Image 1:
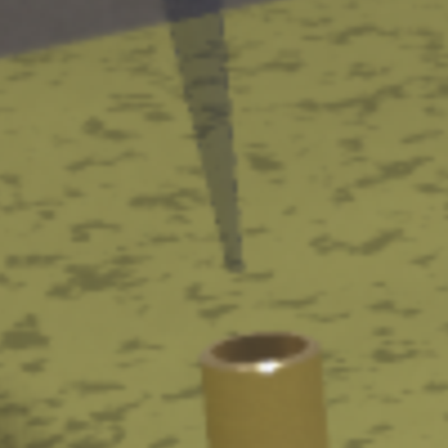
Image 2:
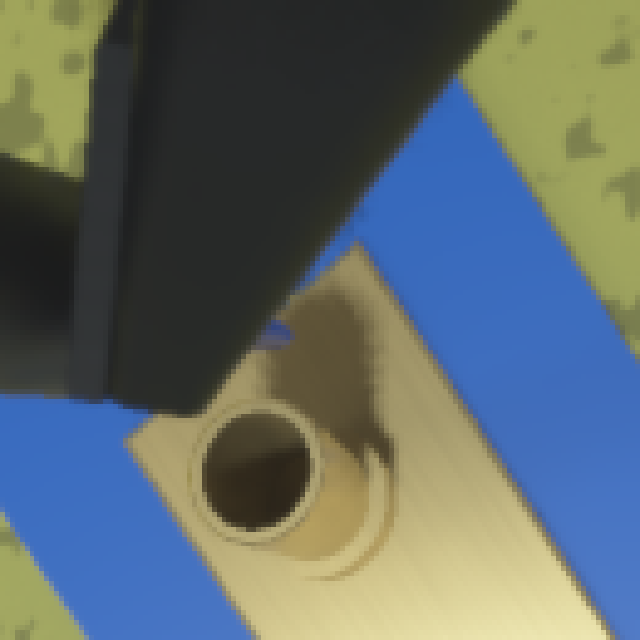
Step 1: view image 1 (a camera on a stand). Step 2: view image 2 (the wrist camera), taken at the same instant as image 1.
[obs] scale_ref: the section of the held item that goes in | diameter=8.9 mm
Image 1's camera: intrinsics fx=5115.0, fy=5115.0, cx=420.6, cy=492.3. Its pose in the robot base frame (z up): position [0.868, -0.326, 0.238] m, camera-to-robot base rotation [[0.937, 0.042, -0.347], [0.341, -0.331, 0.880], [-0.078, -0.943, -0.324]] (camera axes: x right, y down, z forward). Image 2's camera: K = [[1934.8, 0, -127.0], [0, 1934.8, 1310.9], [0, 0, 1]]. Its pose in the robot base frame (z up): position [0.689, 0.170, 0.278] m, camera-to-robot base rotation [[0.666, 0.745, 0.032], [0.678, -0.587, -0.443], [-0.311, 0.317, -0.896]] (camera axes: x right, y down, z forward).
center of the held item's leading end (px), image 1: (235, 270)
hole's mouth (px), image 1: (259, 348)
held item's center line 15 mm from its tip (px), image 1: (215, 144)
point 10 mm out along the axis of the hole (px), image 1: (251, 259)
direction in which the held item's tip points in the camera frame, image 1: [0.13, 0.90, 0.42]
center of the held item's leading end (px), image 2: (282, 336)
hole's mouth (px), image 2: (255, 471)
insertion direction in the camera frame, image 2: [0.31, -0.32, 0.90]
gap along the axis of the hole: 5.7 mm
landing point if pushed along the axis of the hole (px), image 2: (289, 345)
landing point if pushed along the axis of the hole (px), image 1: (240, 320)
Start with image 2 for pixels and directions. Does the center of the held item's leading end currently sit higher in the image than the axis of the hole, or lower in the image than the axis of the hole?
higher
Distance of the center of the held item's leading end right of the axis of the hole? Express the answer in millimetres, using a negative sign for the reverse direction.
2.4
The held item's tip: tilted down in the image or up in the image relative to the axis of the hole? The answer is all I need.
up
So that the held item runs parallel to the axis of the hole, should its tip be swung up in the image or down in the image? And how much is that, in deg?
4° down
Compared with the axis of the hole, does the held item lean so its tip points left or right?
right
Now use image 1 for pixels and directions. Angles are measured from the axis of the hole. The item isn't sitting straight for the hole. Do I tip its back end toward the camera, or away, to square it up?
Away
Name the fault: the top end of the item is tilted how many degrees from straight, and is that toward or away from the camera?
6 degrees toward the camera
